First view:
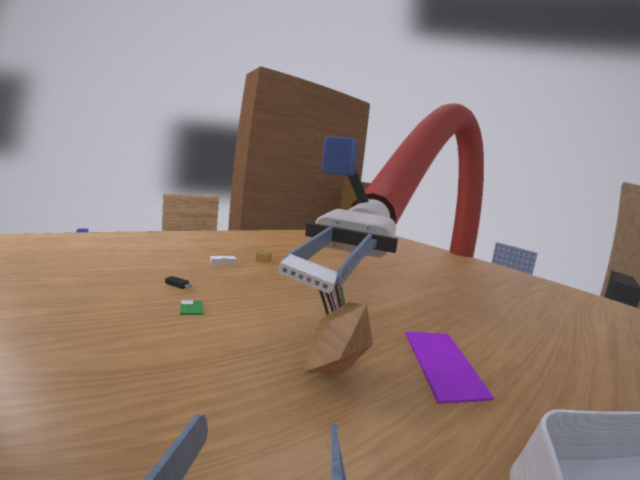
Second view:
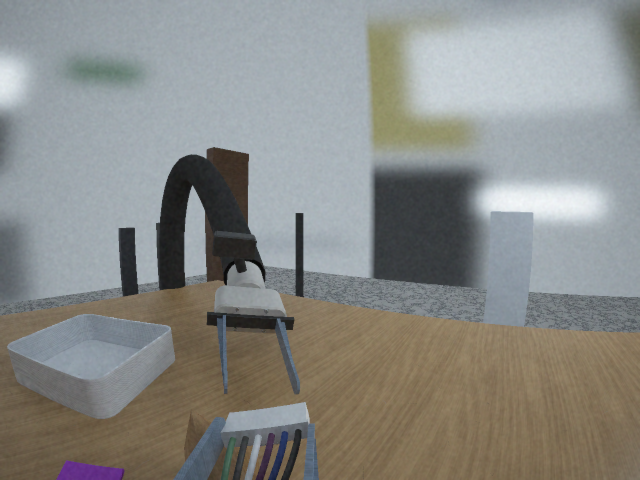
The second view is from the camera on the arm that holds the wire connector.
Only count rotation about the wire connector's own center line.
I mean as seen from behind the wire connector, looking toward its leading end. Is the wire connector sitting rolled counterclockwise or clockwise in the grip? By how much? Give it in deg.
Counterclockwise, 11°
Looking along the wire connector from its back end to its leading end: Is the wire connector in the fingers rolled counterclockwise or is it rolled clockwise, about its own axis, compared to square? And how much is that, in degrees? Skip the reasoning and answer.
Counterclockwise, 11°
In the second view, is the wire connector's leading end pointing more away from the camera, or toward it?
Away
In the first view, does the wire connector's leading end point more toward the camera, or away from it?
Toward
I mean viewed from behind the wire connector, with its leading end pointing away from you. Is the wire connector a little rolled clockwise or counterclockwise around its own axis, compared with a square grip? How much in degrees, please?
Counterclockwise, 11°
